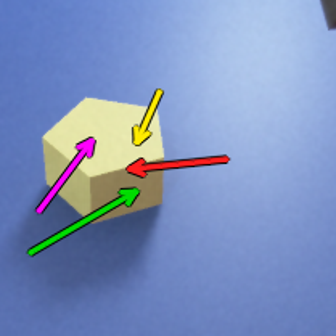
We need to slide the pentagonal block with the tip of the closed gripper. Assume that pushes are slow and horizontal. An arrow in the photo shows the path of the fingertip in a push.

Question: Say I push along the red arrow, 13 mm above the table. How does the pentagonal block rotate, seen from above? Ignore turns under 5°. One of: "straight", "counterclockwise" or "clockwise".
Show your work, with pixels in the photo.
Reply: The push goes from [226, 159] to [130, 169].
In the photo, it goes mostly left.
The center of mass is at [108, 157].
The push's line passes below the center of mass.
Pushing left, below the center of mass, turns it clockwise.
Answer: clockwise
